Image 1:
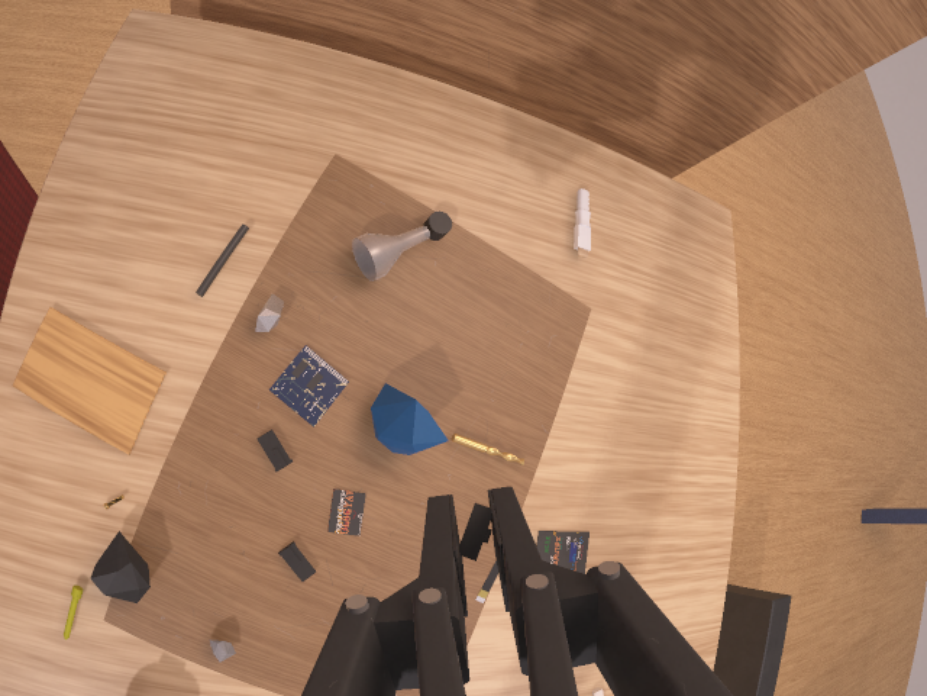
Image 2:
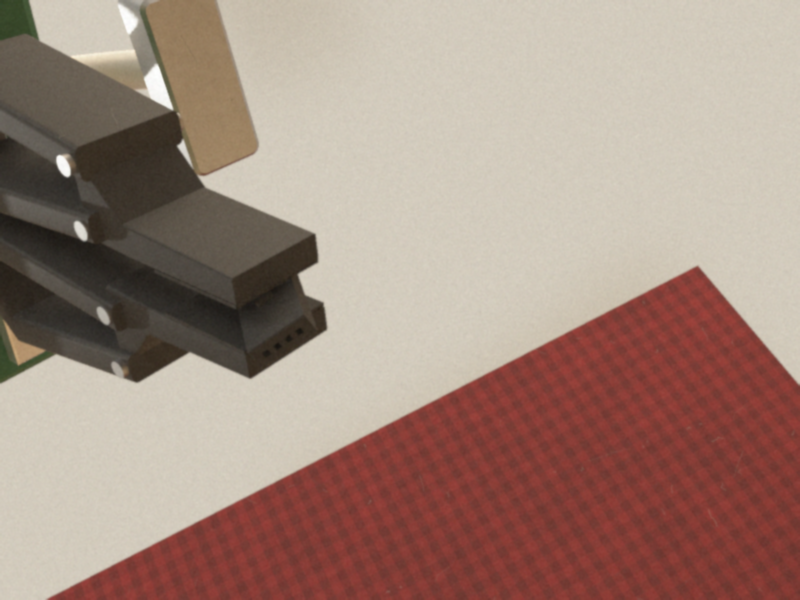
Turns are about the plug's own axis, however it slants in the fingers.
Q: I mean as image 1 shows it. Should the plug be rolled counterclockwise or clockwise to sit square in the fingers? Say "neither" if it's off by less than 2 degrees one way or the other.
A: Counterclockwise

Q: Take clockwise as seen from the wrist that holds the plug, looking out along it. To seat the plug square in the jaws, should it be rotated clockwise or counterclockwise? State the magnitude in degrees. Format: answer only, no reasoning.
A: 27 degrees counterclockwise

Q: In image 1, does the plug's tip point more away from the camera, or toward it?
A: Away

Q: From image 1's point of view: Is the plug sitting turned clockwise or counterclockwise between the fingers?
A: Clockwise
